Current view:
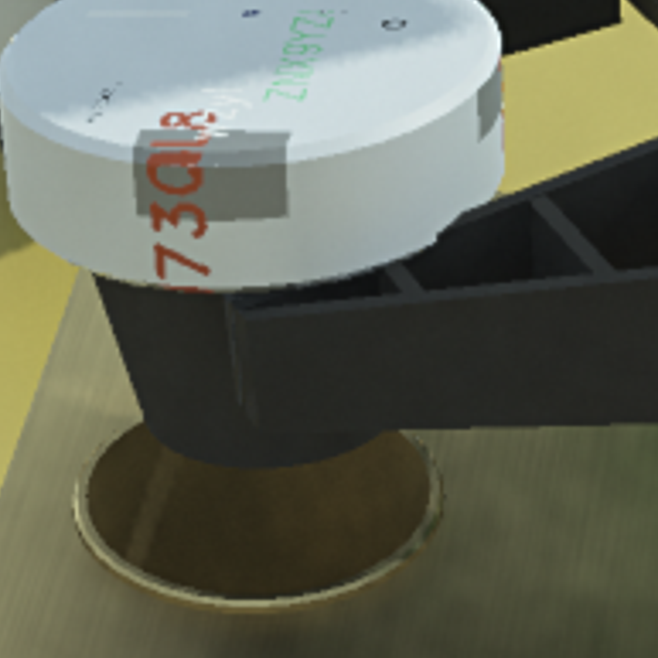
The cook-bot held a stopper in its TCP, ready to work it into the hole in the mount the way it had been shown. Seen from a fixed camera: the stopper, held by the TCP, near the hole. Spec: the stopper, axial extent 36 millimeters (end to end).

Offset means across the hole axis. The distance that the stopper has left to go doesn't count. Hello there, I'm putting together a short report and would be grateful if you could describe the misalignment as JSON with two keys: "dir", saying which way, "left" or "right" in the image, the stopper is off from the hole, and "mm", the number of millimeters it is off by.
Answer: {"dir": "right", "mm": 1.6}
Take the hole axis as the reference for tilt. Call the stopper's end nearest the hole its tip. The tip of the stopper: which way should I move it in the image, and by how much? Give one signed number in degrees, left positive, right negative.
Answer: 2°
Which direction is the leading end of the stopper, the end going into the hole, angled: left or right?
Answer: right
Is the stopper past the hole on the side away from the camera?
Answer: Yes
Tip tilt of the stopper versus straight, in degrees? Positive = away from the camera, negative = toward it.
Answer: -6°
